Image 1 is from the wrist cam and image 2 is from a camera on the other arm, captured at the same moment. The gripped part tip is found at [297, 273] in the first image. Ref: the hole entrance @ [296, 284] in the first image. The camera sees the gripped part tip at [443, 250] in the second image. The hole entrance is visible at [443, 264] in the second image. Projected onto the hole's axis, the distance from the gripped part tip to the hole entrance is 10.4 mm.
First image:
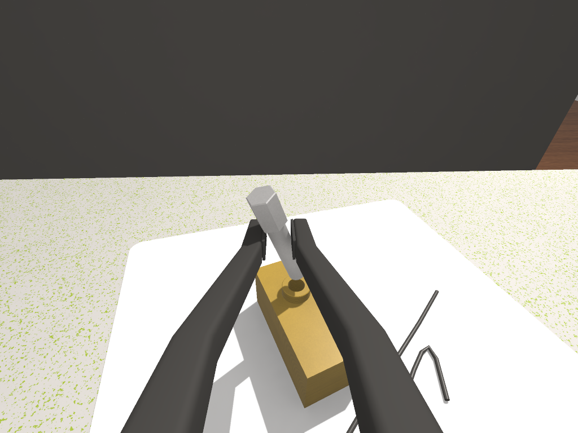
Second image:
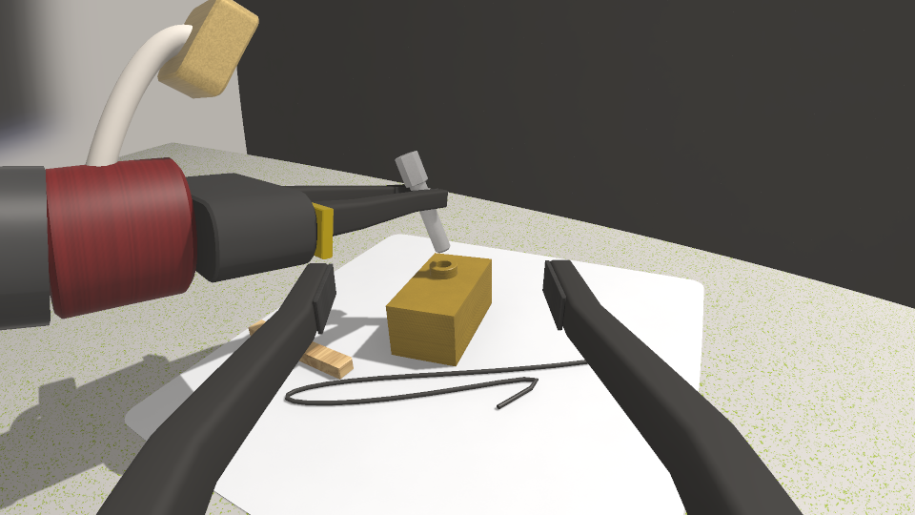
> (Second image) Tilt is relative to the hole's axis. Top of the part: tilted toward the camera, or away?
Away
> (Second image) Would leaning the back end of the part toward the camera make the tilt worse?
No
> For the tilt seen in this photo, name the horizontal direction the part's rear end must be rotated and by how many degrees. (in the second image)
Right, 18°
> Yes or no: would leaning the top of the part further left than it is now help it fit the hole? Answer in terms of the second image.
no
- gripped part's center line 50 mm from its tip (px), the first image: [273, 222]
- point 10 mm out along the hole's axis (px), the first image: [296, 274]
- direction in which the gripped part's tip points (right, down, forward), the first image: [0.28, 0.68, 0.68]
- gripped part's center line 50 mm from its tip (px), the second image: [416, 182]
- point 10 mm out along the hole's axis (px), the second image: [442, 250]
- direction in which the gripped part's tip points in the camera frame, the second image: [0.35, 0.89, 0.30]
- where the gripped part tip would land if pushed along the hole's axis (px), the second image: [444, 264]
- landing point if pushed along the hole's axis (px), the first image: [297, 284]
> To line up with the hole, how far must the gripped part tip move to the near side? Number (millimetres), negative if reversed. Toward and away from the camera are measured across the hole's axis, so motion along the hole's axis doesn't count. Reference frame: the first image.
+0.3
